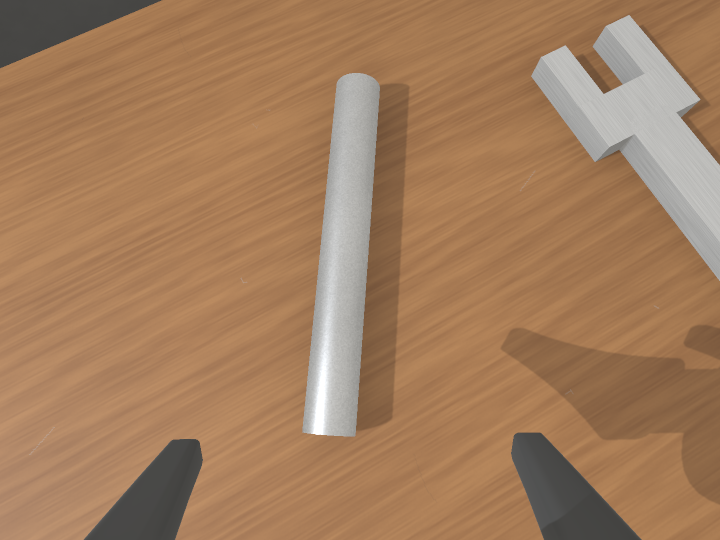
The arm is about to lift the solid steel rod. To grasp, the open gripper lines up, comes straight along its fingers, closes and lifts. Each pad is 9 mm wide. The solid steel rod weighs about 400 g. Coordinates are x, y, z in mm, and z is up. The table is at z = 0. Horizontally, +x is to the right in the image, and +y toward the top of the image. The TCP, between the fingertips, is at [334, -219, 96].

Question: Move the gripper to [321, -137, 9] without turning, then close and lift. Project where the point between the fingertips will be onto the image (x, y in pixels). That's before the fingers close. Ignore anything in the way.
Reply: [325, 233]

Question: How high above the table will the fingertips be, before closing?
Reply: 9 mm

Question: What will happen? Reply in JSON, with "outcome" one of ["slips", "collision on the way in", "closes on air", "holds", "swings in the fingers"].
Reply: {"outcome": "holds"}

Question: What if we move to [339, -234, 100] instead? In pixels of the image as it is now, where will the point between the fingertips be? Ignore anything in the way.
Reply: [379, 531]

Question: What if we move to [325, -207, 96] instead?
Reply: [317, 392]

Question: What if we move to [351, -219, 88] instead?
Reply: [428, 445]

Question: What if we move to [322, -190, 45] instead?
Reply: [318, 347]

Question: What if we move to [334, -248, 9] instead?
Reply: [356, 515]

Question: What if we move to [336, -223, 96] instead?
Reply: [363, 468]

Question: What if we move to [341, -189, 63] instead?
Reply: [380, 336]
